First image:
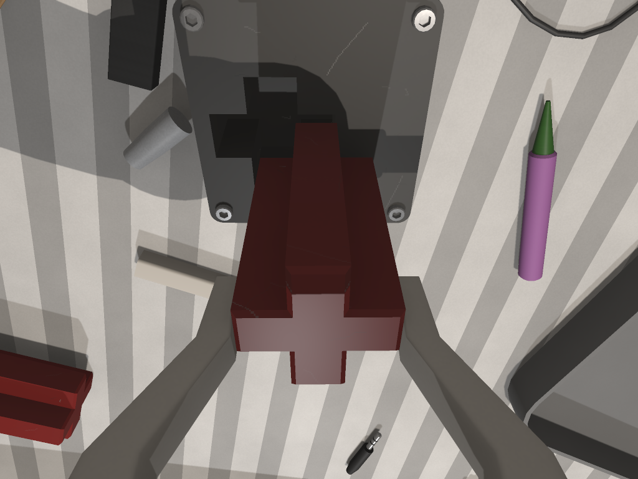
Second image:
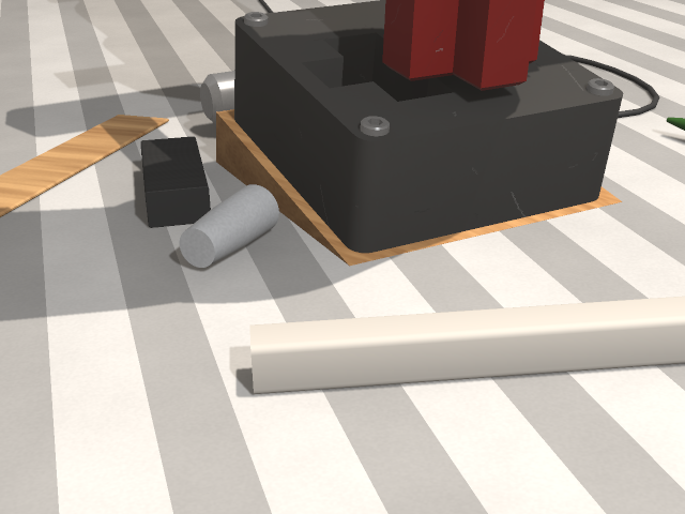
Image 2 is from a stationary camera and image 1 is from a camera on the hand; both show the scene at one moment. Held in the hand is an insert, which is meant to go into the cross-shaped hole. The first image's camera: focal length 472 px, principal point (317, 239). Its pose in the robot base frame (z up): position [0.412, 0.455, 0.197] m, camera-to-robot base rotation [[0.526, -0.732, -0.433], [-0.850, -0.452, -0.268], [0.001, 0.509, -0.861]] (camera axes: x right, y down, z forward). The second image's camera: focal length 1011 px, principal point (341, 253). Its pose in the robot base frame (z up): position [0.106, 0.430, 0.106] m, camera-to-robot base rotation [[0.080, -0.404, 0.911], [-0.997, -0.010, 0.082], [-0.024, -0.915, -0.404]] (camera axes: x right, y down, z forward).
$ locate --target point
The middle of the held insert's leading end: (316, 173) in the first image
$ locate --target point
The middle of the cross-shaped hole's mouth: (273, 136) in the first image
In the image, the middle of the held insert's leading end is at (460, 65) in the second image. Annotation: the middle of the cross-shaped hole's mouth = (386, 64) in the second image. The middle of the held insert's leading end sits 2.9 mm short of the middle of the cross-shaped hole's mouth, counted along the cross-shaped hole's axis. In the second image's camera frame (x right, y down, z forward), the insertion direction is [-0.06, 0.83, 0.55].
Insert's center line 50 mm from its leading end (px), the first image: (317, 267)
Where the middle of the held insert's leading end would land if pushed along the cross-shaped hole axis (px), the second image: (458, 76)
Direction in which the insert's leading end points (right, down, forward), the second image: [-0.03, 0.87, 0.48]
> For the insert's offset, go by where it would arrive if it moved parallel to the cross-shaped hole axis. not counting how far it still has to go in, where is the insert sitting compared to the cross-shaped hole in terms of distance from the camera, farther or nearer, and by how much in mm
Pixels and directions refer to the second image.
nearer, 3 mm
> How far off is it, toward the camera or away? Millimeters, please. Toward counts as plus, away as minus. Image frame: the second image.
+3 mm
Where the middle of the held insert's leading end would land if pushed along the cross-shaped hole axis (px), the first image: (316, 168)
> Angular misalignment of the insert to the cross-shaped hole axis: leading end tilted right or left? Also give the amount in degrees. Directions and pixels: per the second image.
Right, 2 deg
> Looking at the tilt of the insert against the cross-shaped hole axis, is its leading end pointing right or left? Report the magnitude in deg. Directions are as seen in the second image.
Right, 2 deg
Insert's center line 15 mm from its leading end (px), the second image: (465, 6)
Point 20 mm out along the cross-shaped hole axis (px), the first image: (269, 170)
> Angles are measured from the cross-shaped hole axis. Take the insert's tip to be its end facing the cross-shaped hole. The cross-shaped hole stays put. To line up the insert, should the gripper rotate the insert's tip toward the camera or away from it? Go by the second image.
Rotate the tip 4° away from the camera.
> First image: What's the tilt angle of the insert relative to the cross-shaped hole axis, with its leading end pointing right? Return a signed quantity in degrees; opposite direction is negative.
0
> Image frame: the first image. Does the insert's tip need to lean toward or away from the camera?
It needs to lean toward the camera.
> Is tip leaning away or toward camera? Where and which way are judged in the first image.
away
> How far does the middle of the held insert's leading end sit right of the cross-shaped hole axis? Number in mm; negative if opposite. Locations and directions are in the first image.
15
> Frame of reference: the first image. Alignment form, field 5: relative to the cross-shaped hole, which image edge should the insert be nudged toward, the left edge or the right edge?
Left edge
